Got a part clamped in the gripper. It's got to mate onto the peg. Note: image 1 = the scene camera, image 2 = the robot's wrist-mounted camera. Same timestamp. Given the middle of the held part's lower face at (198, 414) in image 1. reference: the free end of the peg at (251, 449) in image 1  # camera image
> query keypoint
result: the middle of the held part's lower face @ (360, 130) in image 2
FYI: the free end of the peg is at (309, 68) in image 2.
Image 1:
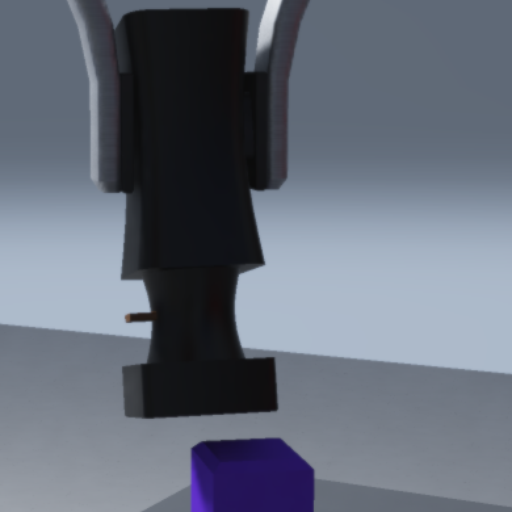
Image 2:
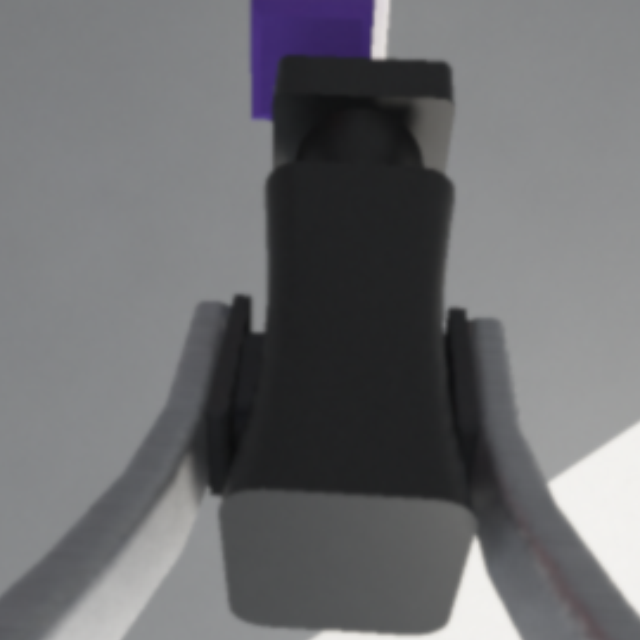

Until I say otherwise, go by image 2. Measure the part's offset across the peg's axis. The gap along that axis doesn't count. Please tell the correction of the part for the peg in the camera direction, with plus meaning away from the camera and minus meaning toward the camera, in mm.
-5.8 mm
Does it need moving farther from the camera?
No.
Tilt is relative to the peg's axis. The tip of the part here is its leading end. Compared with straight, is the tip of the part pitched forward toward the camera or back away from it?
The tip is pitched forward toward the camera.
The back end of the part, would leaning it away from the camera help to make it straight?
No
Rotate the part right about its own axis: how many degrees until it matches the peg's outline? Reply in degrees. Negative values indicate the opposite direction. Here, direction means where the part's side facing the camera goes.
0
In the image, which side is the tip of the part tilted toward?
Left
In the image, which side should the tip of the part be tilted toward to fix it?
Right
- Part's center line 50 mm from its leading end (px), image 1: (181, 116)
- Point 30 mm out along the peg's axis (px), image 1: (252, 266)
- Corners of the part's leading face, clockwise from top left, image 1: (123, 416), (247, 409), (280, 411), (145, 419)
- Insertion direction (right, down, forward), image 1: [0.01, 0.99, 0.14]
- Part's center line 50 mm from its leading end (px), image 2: (348, 432)
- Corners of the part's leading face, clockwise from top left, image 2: (277, 52), (453, 59), (433, 198), (279, 191)
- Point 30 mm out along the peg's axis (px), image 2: (290, 163)
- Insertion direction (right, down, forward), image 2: [0.08, -0.60, 0.80]
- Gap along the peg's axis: 4.6 mm
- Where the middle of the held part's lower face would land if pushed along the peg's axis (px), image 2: (361, 116)
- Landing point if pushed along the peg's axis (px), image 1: (198, 441)
